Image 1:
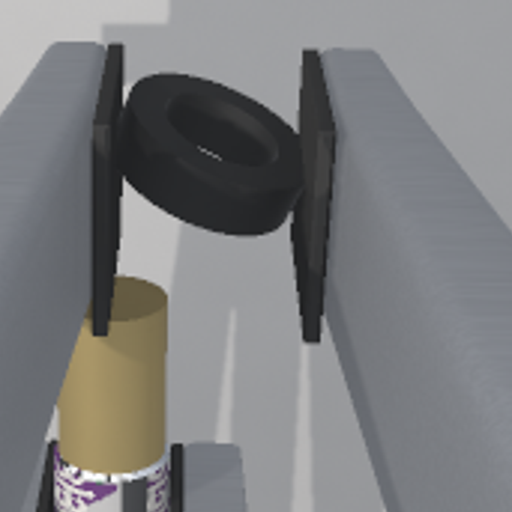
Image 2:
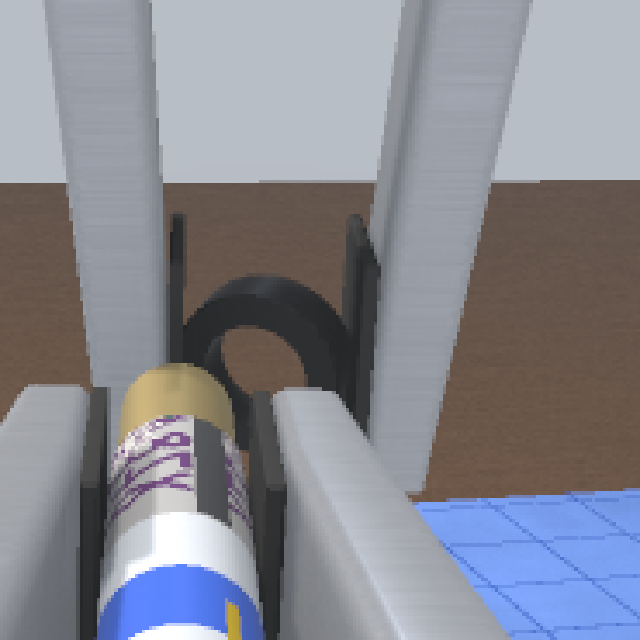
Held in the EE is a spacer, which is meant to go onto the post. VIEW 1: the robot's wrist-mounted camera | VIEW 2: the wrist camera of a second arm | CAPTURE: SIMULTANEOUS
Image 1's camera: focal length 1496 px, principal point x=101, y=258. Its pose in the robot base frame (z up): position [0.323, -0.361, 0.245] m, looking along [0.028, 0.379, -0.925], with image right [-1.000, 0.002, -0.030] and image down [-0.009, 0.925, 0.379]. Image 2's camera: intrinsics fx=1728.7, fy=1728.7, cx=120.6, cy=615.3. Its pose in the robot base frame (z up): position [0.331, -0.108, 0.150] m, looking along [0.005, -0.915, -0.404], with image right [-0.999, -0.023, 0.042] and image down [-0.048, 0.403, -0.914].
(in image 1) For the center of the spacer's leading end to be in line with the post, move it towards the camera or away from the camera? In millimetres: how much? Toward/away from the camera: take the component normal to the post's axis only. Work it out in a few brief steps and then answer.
Image 1: leading end at x=198, y=177, post at x=111, y=297
Image 2: leading end at x=254, y=377, post at x=176, y=417
Let g be the gap along the axis, d the offset away from image 1's camera, and s the offset to the right in image 1
s ≈ 9.3 mm
In image 1 it looks 13.0 mm out along the axis: 0.91 g + 0.42 d - 0.01 s = 13.0
In image 2 it looks 4.6 mm out along the axis: 0.31 g - 0.95 d - 0.06 s = 4.6
Solving: g = 14.7 mm, d = -0.6 mm
=> Away, 0.6 mm
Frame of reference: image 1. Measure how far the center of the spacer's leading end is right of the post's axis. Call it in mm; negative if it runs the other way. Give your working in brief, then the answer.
Leading end at x=198, y=177, post at x=111, y=297
Gap along the axis ≈ 14.7 mm
Pushed straight on, it lands at x=195, y=300
Its miss has a component of 83.7 px right
Scale that way ≈ 8.97 px/mm
Offset = 83.7 / 8.97 = 9.3 mm
=> 9.3
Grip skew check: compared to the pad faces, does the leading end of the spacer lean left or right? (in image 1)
Left
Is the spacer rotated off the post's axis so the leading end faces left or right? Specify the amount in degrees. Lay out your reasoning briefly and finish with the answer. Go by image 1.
Leading end at x=198, y=177
10 mm back along its center line: x=236, y=100
If it were straight, that would be at x=200, y=87
The difference has a component of 35.2 px right
At about 9.6 px/mm, that's 35.2 / 9.6 = 3.7 mm
Its back end leans asin(3.7 / 10) = 22° that way, so its leading end points left
=> Left, 22°
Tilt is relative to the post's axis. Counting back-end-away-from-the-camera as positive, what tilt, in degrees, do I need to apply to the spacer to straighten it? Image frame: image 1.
11 degrees
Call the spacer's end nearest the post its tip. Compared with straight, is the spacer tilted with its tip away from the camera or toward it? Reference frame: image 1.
It's tilted with its tip away from the camera.
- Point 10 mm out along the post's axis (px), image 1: x=111, y=214
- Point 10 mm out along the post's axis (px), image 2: x=176, y=390
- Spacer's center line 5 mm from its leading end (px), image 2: x=268, y=360
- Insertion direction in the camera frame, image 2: [-0.02, 0.42, -0.91]
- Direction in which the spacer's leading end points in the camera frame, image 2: [-0.39, 0.53, -0.75]
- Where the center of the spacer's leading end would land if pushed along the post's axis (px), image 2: x=260, y=416
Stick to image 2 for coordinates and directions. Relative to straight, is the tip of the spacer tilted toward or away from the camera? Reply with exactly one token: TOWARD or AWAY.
AWAY
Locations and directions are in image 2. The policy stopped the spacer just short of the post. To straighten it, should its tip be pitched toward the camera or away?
Its tip should be pitched toward the camera.
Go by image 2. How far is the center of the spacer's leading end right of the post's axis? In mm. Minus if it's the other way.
9.3
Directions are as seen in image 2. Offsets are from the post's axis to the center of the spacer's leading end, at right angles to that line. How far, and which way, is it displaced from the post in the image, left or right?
9.3 mm right
